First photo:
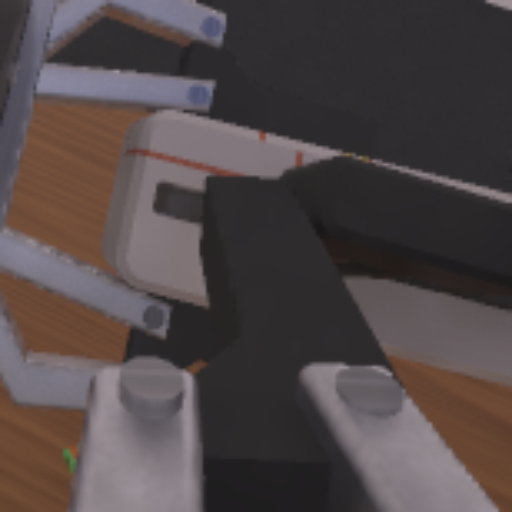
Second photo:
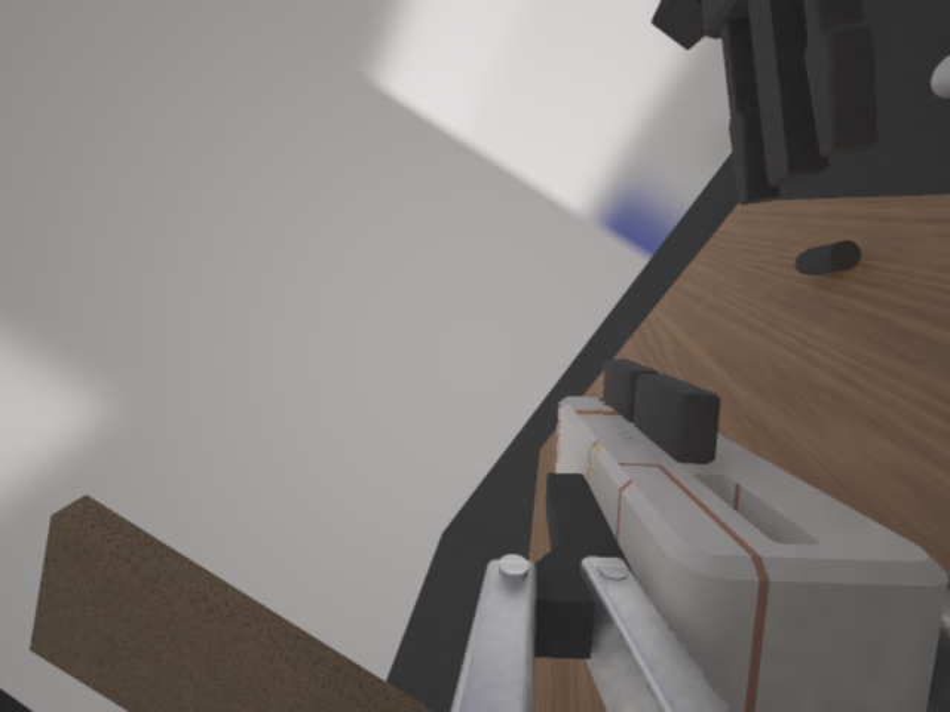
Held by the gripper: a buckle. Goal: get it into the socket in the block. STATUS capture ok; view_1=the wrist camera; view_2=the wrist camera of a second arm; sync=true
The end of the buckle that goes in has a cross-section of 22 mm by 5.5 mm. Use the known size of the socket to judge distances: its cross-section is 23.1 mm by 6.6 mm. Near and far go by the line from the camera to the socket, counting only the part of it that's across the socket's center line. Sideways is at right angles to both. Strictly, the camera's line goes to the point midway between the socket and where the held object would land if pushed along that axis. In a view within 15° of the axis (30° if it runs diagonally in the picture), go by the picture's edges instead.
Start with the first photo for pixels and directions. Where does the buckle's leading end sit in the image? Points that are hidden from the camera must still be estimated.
x=275, y=240

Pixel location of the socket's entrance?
x=211, y=210

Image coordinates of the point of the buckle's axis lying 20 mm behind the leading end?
x=338, y=234

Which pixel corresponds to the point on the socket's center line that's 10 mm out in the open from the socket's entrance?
x=221, y=212

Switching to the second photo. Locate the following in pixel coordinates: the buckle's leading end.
x=797, y=179

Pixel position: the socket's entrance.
x=746, y=503

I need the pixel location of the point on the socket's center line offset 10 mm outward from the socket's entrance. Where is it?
x=752, y=443

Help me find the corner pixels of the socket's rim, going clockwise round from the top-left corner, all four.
x=691, y=473, x=726, y=474, x=824, y=545, x=775, y=543

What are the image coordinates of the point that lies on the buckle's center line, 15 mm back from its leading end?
x=786, y=76

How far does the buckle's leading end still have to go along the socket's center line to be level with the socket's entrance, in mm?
50.1 mm

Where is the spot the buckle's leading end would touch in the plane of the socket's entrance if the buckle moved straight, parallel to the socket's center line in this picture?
x=761, y=504

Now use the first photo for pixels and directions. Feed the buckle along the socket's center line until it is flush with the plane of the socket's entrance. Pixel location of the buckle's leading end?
x=207, y=221

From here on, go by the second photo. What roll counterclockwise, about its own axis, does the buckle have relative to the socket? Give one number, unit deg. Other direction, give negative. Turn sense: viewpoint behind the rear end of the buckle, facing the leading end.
-1

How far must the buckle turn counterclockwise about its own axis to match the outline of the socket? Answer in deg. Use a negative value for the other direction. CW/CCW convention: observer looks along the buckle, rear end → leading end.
1

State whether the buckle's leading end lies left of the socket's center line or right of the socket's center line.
right

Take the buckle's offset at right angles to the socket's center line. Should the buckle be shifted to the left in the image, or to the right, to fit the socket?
It should be shifted to the left.

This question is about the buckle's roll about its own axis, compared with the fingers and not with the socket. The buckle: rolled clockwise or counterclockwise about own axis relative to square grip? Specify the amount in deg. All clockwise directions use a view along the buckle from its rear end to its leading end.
12° clockwise

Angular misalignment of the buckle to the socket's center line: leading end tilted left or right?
right

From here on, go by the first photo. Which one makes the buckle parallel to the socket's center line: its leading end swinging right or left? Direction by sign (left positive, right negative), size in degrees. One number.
-8

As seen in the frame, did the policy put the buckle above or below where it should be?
Below

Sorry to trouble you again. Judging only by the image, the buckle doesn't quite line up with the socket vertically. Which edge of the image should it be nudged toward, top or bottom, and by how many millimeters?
Top, 2.1 mm
